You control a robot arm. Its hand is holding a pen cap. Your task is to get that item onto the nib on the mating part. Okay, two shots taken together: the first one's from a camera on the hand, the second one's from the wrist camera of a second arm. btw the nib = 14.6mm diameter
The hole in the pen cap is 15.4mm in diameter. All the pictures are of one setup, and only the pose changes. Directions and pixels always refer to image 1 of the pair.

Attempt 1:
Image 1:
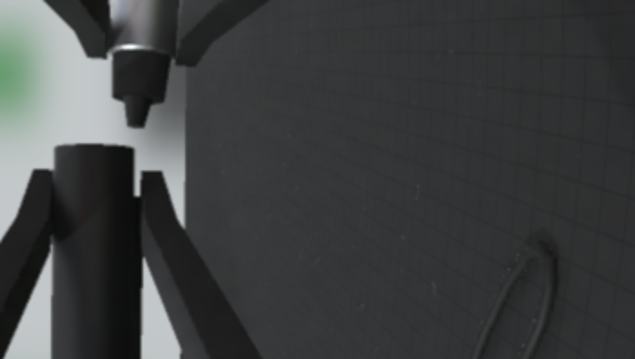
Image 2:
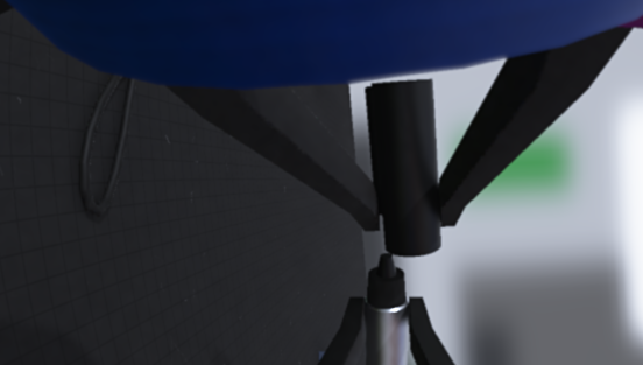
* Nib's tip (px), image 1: [135, 127]
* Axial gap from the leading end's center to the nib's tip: 7 mm

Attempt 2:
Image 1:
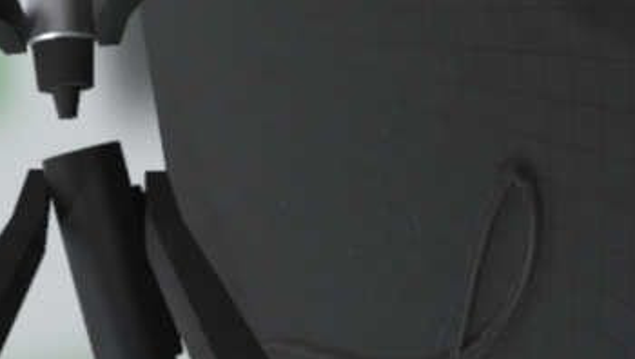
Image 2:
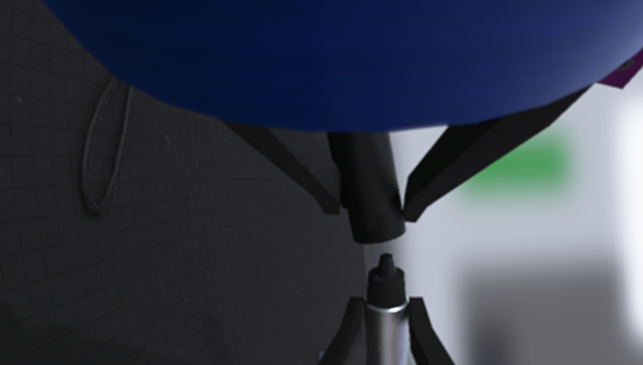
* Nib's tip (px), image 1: [68, 118]
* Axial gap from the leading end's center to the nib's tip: 8 mm

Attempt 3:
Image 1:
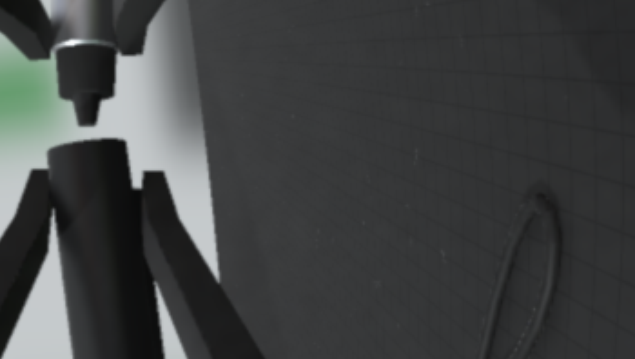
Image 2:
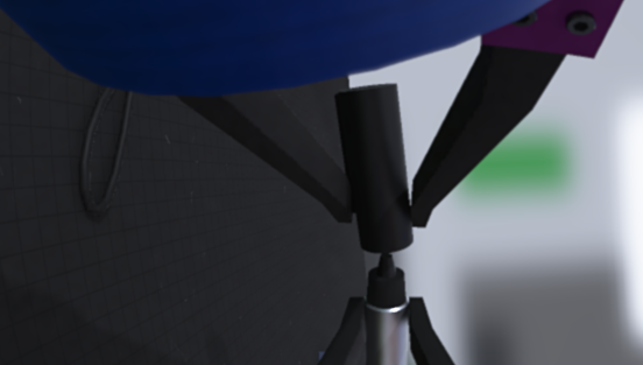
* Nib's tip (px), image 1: [87, 125]
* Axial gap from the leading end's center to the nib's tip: 5 mm

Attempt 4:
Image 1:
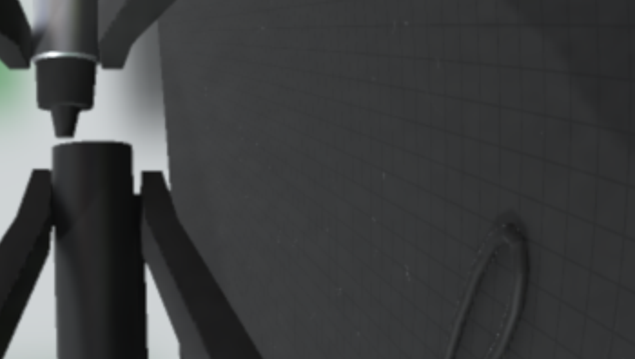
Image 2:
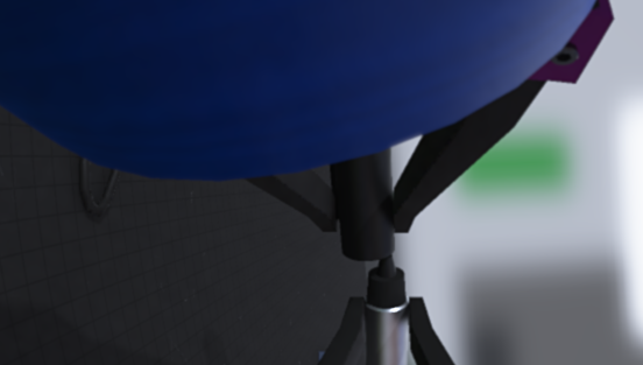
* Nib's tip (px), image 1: [64, 137]
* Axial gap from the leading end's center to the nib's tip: 2 mm

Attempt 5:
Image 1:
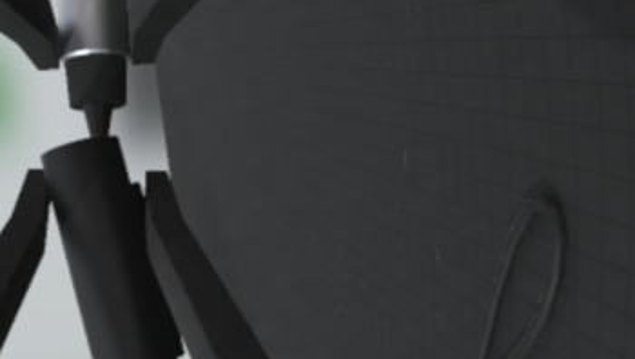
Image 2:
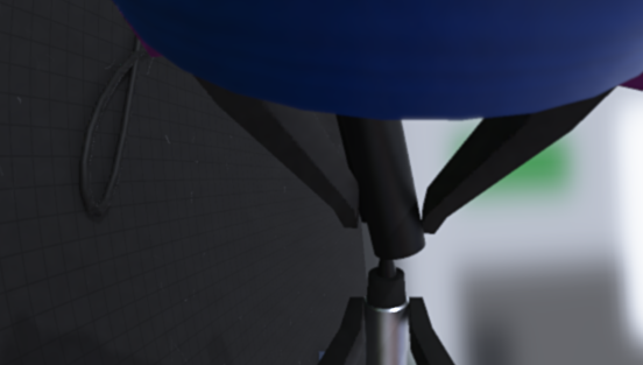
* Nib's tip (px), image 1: [99, 135]
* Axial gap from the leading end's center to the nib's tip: 2 mm

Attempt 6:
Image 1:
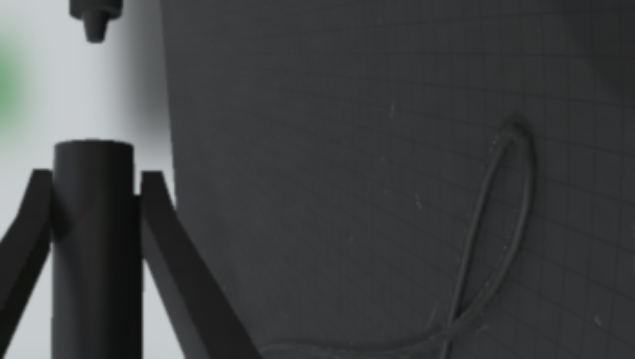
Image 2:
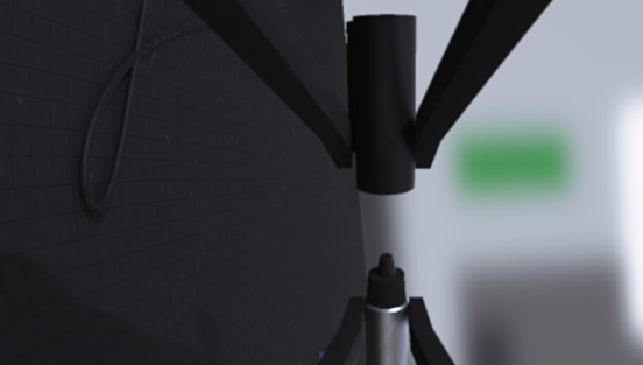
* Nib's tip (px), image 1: [95, 41]
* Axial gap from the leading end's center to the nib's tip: 27 mm
